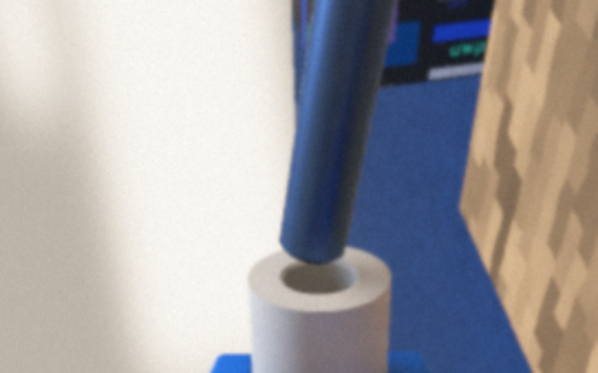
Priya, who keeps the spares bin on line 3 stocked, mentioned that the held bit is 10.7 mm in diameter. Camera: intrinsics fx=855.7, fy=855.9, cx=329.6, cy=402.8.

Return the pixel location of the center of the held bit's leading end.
(310, 250)
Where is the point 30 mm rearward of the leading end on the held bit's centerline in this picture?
(345, 57)
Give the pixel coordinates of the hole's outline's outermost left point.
(282, 276)
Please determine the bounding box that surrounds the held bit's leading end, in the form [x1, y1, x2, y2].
[284, 238, 337, 264]
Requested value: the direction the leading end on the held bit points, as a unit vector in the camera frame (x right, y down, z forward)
[-0.17, 0.78, 0.60]
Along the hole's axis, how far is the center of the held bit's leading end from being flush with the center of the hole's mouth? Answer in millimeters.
2.9 mm
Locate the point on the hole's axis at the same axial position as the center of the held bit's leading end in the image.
(318, 258)
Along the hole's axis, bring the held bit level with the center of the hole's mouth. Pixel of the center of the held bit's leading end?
(310, 267)
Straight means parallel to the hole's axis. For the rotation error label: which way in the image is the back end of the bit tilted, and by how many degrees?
Right, 10°
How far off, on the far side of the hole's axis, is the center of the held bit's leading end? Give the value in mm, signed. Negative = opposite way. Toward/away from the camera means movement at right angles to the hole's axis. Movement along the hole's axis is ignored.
2.9
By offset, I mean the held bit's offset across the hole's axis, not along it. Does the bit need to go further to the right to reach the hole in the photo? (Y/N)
Y
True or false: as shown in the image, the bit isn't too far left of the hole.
False
